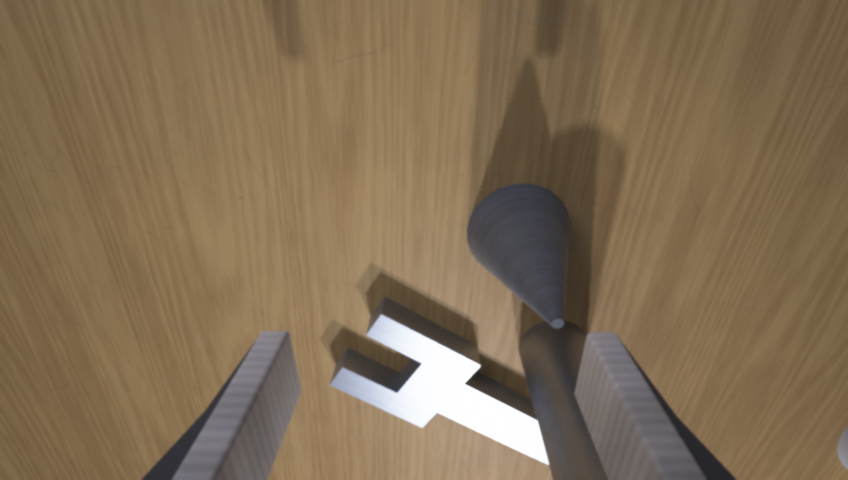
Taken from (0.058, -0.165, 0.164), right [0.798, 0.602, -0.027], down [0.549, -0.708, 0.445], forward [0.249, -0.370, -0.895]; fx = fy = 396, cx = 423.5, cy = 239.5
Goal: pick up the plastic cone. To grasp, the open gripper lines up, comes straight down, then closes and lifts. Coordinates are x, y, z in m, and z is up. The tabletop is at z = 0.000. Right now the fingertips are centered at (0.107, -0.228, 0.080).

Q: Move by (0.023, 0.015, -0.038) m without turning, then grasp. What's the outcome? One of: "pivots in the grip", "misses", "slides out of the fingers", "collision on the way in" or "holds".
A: holds

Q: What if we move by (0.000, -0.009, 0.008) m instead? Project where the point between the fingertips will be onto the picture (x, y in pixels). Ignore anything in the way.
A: (416, 405)

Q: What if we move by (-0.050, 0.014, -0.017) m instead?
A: (322, 201)
